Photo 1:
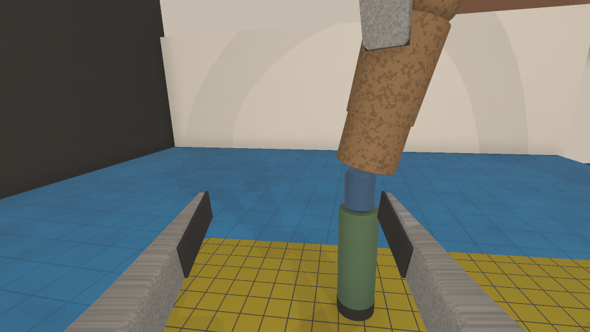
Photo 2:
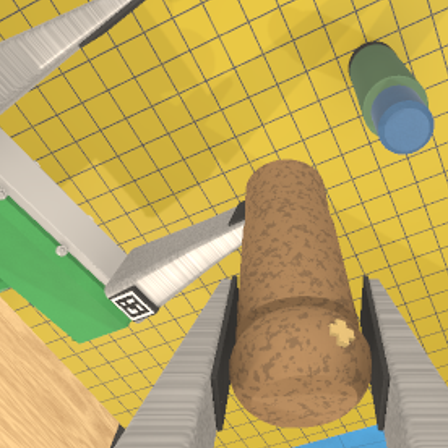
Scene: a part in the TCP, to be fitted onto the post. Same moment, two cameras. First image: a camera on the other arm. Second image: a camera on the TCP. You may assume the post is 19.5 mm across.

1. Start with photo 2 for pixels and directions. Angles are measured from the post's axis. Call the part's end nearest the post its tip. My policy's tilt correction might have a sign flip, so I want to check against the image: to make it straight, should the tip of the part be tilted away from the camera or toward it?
The tip should be tilted away from the camera.
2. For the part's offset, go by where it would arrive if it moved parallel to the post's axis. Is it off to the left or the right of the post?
left
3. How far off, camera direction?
7 mm too far from the camera.
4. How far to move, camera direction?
7 mm toward the camera.
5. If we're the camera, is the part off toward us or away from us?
away from us
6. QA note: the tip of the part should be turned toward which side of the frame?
Right
